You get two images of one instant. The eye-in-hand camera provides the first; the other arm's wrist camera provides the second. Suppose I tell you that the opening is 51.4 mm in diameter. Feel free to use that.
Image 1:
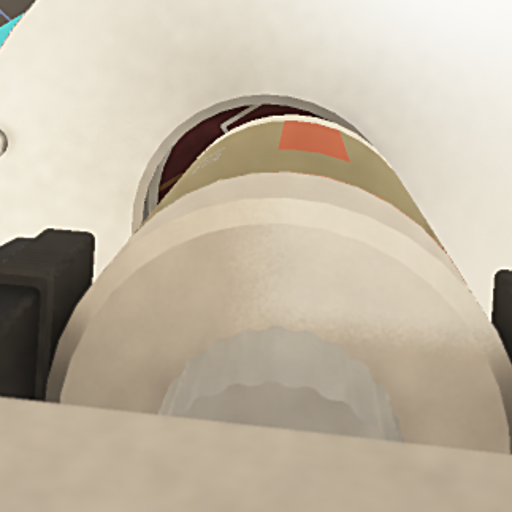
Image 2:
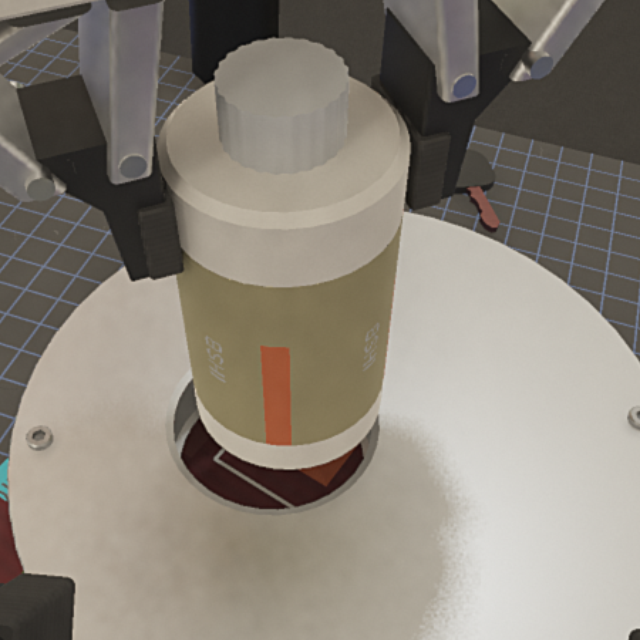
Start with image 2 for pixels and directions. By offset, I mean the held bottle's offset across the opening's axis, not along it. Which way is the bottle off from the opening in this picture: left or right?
right

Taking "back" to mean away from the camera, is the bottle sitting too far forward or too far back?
too far back

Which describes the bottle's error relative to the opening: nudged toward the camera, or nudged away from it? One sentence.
It's nudged away from the camera.

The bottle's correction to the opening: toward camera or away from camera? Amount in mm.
Toward camera, 3.2 mm.

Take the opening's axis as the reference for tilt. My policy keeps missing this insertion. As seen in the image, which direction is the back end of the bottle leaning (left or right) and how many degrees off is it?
Left, 2 degrees
